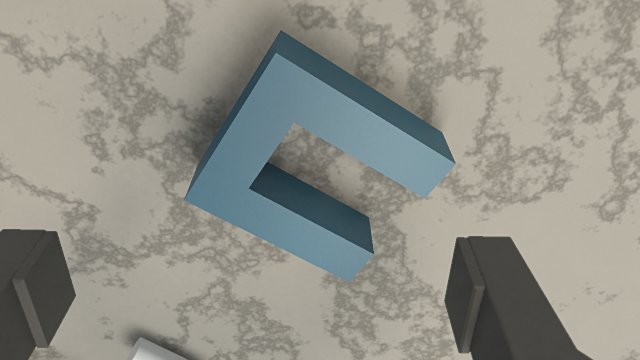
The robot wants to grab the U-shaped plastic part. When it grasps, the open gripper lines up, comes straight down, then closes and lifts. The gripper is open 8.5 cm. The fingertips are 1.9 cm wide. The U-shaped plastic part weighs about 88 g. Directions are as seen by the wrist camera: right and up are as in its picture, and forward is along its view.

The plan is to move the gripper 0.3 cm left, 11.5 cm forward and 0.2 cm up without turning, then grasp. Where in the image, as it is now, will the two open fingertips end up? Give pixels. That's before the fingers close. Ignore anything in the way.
[185, 217] and [380, 220]

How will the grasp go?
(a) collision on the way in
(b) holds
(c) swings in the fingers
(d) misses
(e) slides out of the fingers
b

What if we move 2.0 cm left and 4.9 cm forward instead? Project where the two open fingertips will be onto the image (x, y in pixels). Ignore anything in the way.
[77, 239] and [347, 243]

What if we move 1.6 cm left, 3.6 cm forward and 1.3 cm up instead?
[71, 198] and [365, 203]

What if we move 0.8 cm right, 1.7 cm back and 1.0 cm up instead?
[65, 226] and [511, 233]

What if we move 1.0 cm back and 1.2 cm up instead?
[45, 212] and [460, 218]

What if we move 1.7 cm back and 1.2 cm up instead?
[25, 212] and [471, 219]

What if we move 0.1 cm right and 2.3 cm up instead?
[73, 159] and [454, 165]

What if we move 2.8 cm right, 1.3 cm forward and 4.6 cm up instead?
[207, 67] and [551, 74]
